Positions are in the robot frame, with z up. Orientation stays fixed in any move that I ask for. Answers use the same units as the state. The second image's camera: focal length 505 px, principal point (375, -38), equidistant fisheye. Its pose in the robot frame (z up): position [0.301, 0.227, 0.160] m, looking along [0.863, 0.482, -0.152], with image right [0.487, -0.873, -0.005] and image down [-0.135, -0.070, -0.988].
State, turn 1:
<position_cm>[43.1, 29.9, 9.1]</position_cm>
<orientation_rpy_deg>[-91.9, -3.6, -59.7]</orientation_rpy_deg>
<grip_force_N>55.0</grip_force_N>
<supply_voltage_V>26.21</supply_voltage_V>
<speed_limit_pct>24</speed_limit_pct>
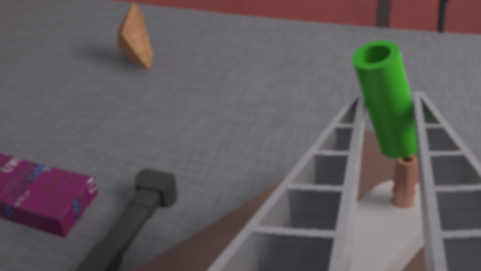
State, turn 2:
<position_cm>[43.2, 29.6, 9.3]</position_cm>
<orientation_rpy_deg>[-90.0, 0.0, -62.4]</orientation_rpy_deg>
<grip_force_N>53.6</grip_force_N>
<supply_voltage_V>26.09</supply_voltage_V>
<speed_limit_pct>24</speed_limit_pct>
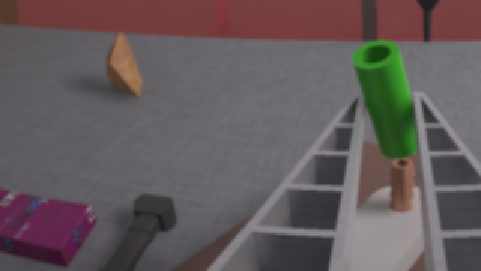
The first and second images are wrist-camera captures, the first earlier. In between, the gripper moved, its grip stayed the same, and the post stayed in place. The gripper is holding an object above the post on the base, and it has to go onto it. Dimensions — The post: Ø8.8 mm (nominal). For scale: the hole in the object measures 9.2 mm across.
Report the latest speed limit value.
24%
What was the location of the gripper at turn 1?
[43.1, 29.9, 9.1]
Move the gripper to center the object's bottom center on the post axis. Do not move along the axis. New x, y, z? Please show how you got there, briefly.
Now at [43.2, 29.6, 9.3]
Move by [0.3, 0.0, 0.0]
x: 43.2 + 0.3 = 43.5
y: 29.6 + 0.0 = 29.6
z: 9.3 + 0.0 = 9.3
So: [43.5, 29.6, 9.3]
